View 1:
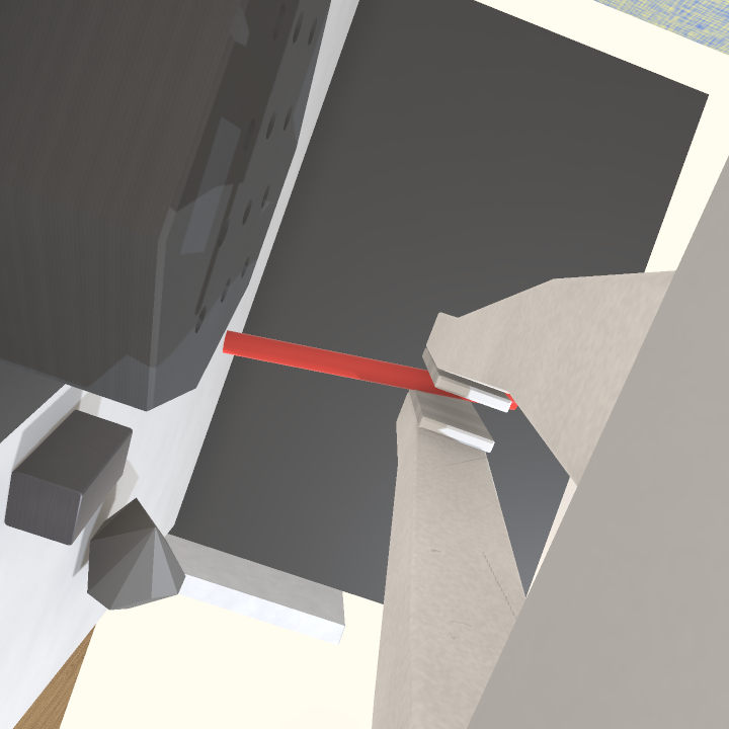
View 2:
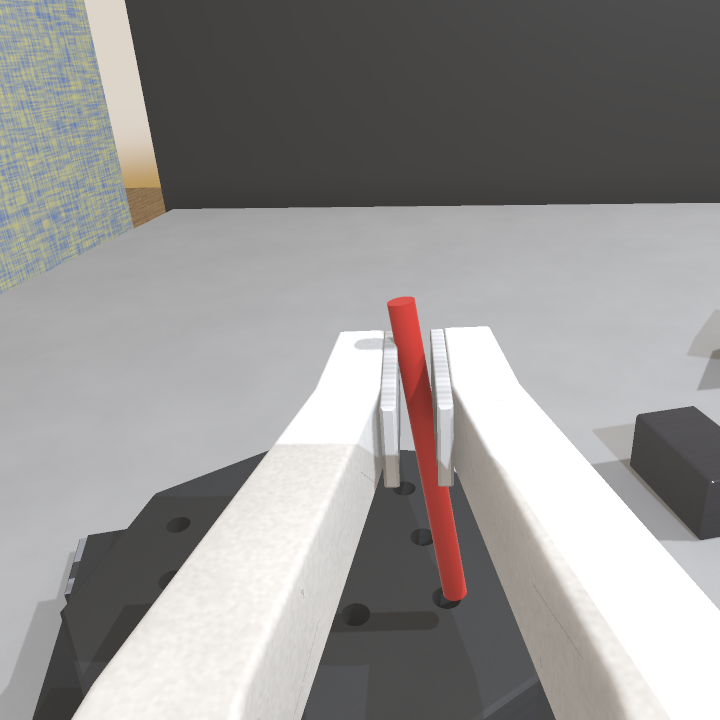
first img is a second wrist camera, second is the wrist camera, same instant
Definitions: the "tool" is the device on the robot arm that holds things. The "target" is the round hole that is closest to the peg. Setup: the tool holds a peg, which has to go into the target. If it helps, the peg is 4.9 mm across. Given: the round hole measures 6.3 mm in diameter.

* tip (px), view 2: (454, 592)
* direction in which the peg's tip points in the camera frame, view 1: [-0.98, -0.19, -0.10]
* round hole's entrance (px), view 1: (200, 319)
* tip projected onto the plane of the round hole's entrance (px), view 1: (192, 329)

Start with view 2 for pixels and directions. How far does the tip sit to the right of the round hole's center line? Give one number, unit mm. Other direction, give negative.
1.8
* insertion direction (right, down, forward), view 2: [0.07, 0.90, 0.43]
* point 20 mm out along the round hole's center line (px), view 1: (288, 350)
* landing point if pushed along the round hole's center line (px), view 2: (455, 617)

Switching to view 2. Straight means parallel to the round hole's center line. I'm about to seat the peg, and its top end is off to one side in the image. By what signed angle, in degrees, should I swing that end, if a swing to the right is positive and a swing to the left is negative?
8°

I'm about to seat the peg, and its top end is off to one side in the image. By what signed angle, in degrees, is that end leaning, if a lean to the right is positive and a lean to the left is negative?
-8°
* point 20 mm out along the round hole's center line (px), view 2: (445, 525)
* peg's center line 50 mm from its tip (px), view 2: (414, 374)

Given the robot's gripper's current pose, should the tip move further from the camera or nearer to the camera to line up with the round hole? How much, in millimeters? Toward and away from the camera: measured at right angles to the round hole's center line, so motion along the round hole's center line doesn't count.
further, 5.5 mm

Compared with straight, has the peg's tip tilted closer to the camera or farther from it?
Closer to the camera.

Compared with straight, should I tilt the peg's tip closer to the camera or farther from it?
Farther from the camera.
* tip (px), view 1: (225, 341)
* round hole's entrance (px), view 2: (446, 597)
